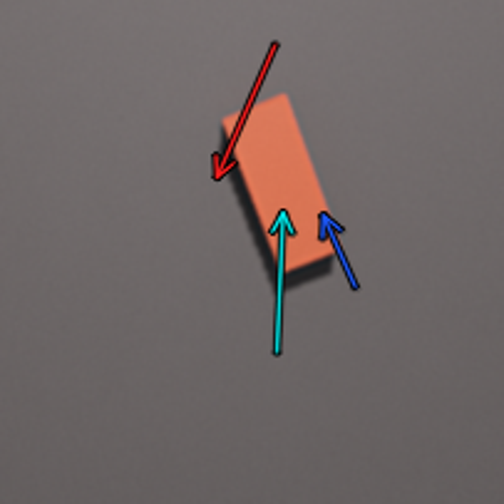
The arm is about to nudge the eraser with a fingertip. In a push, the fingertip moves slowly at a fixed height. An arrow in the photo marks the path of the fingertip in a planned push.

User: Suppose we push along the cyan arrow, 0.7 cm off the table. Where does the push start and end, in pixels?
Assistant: From (276, 352) to (283, 212)

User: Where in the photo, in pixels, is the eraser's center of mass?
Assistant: (282, 184)

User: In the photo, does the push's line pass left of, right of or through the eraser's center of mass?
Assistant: Through it

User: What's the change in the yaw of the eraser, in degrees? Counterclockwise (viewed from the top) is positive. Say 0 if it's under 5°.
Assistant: 0
